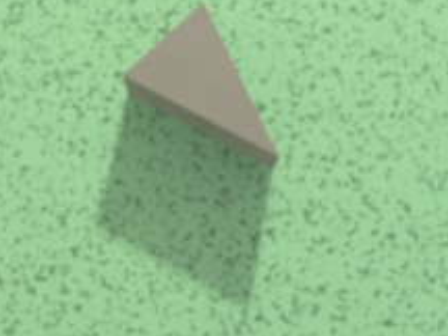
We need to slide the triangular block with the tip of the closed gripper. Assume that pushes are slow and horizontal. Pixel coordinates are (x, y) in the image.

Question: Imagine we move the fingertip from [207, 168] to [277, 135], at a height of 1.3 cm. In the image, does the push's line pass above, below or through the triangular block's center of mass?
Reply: Below it

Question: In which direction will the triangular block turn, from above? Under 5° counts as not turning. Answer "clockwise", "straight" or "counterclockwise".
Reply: counterclockwise
